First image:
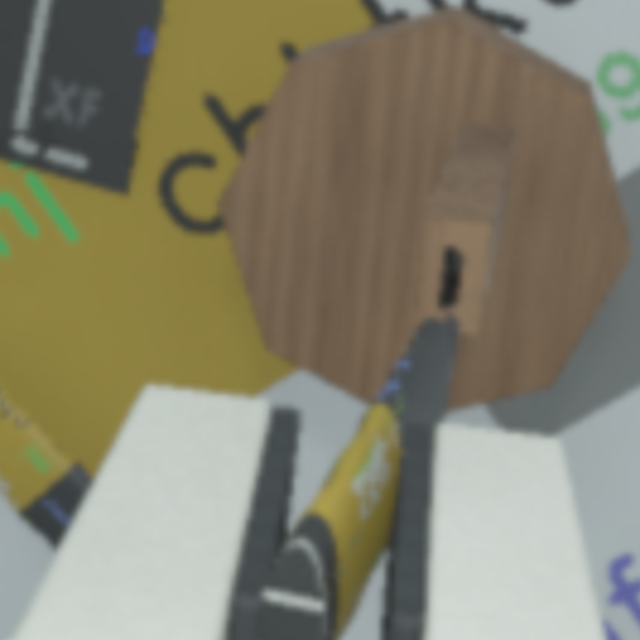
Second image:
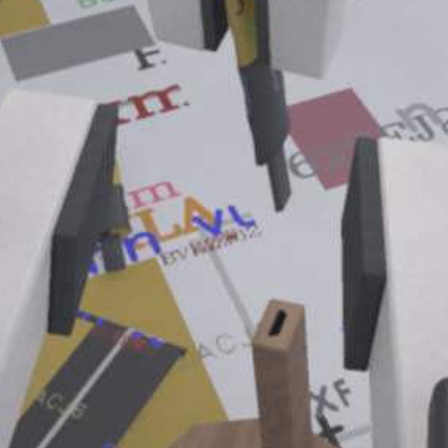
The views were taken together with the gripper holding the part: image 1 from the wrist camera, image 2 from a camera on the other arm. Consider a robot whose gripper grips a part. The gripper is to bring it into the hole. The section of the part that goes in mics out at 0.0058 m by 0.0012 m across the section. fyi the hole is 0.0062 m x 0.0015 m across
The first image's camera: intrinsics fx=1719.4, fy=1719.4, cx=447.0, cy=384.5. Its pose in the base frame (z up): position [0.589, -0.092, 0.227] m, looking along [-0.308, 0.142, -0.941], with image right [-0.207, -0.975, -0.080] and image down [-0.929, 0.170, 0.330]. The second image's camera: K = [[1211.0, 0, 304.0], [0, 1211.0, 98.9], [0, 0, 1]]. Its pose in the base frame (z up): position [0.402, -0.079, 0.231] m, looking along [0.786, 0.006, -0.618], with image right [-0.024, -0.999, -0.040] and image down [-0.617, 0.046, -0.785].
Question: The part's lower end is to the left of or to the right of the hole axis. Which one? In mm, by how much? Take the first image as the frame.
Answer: Right, 1.5 mm
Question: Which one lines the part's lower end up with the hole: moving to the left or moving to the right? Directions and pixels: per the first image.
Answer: Left
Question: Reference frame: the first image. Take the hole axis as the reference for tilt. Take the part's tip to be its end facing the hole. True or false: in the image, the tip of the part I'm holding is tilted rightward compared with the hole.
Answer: True
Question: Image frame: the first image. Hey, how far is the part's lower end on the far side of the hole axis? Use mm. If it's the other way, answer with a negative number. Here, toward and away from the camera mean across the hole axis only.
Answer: -2.7
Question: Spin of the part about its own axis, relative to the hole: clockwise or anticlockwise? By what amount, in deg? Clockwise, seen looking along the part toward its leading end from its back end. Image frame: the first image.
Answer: Clockwise, 2°
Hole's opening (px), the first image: (451, 278)
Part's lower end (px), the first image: (450, 345)
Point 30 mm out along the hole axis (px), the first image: (422, 379)
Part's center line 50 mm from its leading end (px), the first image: (301, 619)
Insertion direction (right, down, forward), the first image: [0.08, -0.33, 0.94]
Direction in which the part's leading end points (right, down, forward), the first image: [0.16, -0.32, 0.93]
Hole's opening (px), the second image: (278, 323)
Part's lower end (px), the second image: (284, 202)
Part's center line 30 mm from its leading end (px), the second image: (258, 54)
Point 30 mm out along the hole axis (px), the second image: (268, 199)
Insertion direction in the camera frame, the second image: [0.04, 0.79, 0.62]
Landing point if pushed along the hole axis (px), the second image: (292, 315)
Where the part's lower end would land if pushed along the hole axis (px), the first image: (473, 257)
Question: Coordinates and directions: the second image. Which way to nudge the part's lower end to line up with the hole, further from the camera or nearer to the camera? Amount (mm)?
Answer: Nearer, 1.6 mm
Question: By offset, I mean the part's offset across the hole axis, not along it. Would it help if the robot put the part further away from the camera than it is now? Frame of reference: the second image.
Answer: No
